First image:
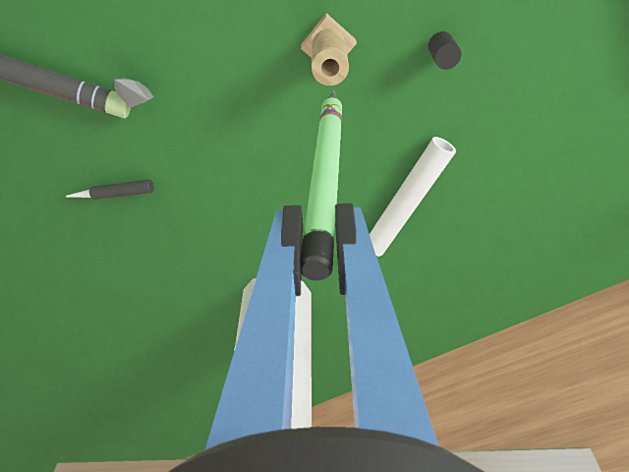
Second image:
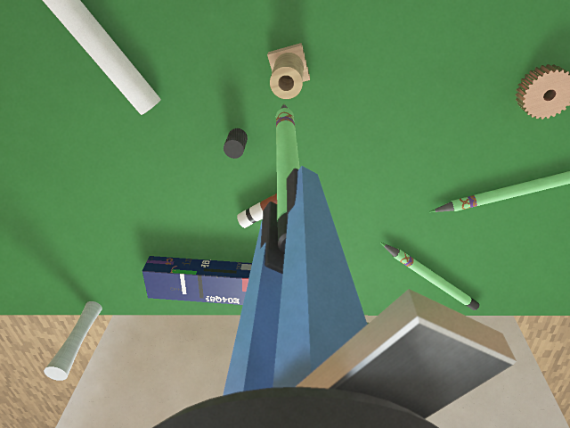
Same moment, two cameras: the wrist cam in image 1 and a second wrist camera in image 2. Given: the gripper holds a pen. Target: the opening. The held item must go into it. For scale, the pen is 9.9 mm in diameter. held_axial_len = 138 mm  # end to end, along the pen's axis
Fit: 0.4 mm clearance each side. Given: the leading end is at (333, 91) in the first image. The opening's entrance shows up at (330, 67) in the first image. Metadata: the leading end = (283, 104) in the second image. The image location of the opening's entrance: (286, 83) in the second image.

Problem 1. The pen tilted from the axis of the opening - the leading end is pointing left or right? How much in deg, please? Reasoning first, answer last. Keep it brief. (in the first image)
Leading end at (333, 91)
50 mm back along its center line: (329, 134)
If it were straight, that would be at (337, 139)
The difference has a component of 7.9 px left
At about 2.26 px/mm, that's 7.9 / 2.26 = 3.5 mm
Its back end leans asin(3.5 / 50) = 4° that way, so its leading end points right
=> right, 4 degrees
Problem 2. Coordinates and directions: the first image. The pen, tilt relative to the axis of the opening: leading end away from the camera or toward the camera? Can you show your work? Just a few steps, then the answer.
If it were straight, the pen would be seen about 24° from end-on
It's seen about 21° from end-on
Its back end leans 24 - 21 = 3° toward the camera, so its leading end points away from the camera
=> away
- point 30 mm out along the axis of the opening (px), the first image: (332, 89)
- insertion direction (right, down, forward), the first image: [-0.01, -0.66, 0.75]
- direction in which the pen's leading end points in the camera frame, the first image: [0.07, -0.62, 0.78]
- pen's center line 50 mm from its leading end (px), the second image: (286, 137)
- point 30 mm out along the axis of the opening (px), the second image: (283, 99)
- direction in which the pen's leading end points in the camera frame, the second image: [-0.03, -0.54, 0.84]
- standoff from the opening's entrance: 35.4 mm
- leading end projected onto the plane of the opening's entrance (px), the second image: (287, 85)
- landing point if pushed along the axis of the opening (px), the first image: (331, 65)
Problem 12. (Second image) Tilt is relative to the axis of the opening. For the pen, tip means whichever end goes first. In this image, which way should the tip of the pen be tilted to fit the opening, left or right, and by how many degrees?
Right, 4 degrees
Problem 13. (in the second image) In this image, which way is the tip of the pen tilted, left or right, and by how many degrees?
Left, 4 degrees
